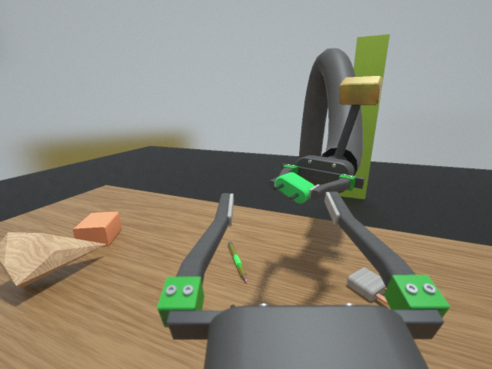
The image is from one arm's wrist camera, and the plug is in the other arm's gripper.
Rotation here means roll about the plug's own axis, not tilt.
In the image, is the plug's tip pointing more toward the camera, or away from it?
Toward

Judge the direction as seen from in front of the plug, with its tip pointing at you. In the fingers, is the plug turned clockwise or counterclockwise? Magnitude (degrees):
20.4 degrees clockwise
